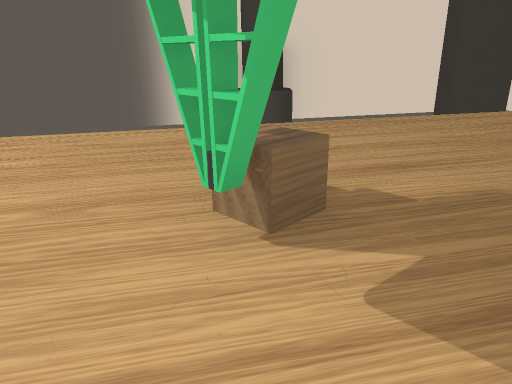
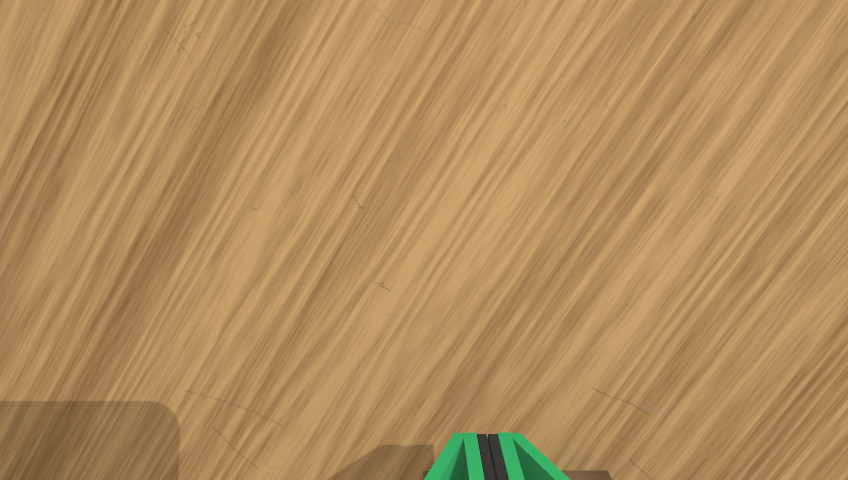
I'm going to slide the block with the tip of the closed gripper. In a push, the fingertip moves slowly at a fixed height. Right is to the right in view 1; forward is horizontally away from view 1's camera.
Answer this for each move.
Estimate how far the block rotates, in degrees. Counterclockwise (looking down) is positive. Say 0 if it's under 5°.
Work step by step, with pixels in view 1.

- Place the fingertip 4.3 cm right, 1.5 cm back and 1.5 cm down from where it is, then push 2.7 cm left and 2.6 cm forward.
Center of mass: (269, 173)
Path: (336, 236) to (263, 209)
Looking along the push, its line passes 1.8 cm left of the center of mass.
Pushing on the left turns it clockwise.
Answer: -32
